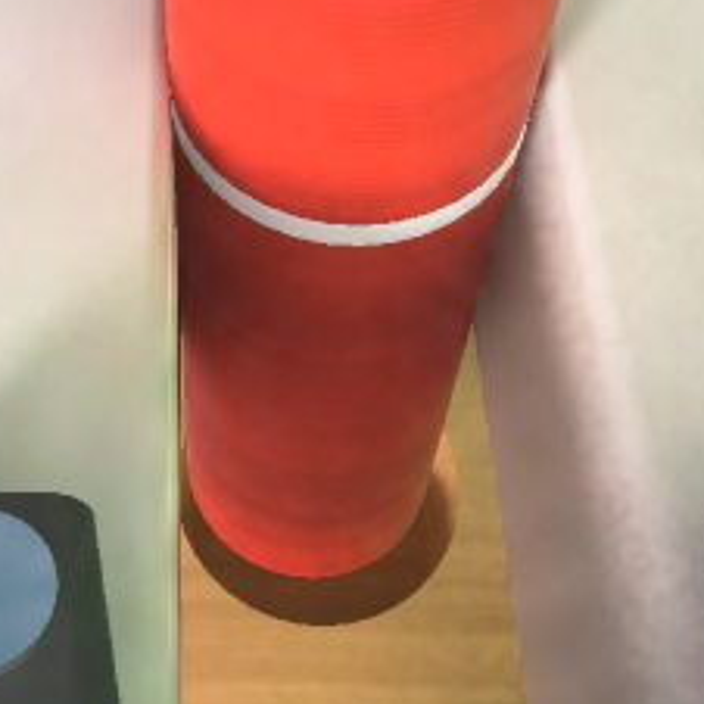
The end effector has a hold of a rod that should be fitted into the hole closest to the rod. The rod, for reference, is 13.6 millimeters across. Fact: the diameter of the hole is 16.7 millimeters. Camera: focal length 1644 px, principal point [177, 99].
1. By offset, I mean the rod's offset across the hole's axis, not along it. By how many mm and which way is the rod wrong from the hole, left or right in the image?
0.7 mm left
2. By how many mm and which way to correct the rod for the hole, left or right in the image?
0.7 mm right
